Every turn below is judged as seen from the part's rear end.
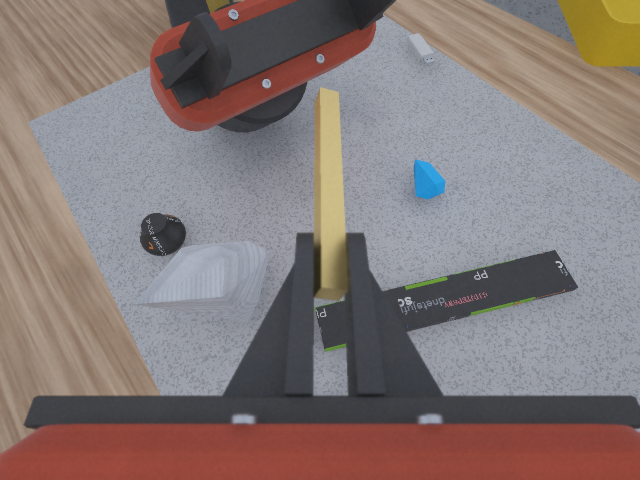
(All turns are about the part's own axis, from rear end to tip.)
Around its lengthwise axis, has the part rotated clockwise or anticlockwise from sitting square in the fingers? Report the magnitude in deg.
clockwise, 17°
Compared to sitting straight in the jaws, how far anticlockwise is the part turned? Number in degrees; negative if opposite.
-17
